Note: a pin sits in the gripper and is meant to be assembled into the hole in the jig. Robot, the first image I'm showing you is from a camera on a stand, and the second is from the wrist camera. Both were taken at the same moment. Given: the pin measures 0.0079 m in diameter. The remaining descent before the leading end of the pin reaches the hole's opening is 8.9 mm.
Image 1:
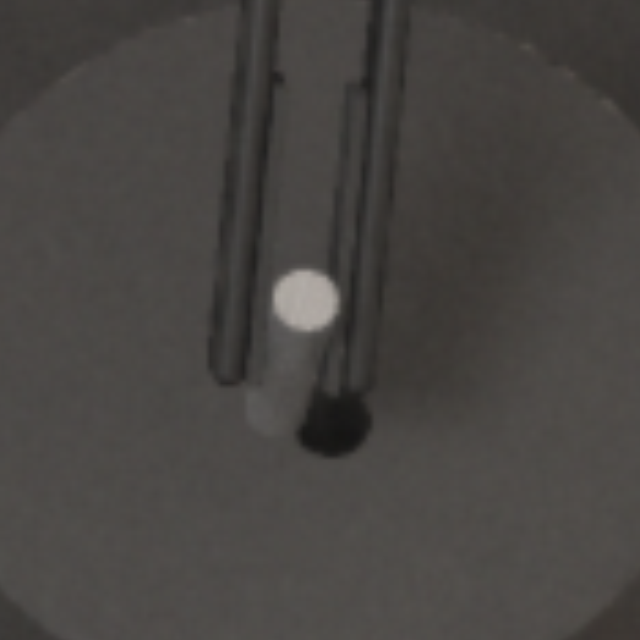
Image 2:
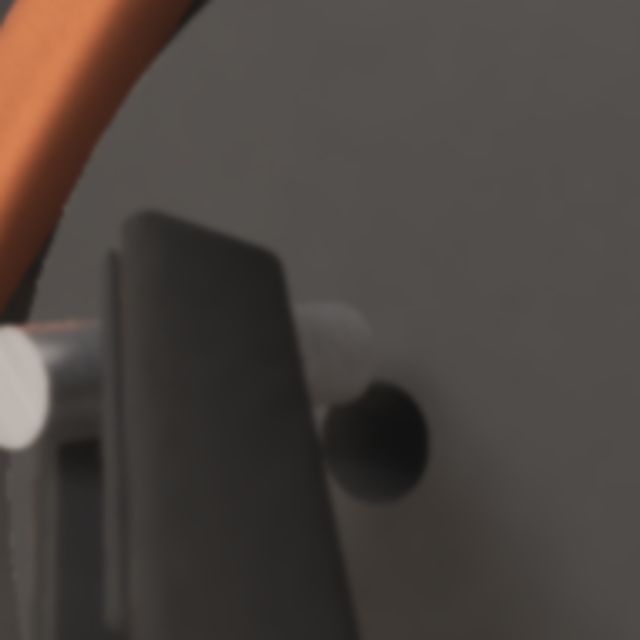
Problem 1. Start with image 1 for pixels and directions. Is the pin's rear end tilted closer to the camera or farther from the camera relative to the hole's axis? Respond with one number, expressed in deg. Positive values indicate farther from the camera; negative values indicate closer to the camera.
-5.0
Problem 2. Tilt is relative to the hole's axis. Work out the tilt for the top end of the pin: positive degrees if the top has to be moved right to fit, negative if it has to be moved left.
-7.9°
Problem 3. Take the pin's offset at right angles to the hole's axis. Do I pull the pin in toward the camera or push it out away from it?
Push it out away from the camera, 2 mm.
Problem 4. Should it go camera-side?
No.
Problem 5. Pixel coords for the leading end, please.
[275, 408]
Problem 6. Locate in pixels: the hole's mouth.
[331, 422]
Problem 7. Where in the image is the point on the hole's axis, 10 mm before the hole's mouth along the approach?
[330, 384]
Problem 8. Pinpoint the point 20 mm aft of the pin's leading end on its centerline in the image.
[293, 342]
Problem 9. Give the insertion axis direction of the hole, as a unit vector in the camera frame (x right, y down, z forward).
[-0.03, 0.50, 0.87]
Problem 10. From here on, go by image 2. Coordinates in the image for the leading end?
[335, 352]
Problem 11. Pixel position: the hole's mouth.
[374, 441]
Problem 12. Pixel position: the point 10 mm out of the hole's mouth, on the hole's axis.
[307, 447]
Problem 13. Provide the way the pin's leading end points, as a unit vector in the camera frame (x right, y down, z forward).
[0.75, -0.02, 0.66]
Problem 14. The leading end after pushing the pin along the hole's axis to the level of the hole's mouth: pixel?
[393, 352]
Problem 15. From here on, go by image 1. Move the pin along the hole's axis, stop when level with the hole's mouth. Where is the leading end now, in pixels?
[277, 441]
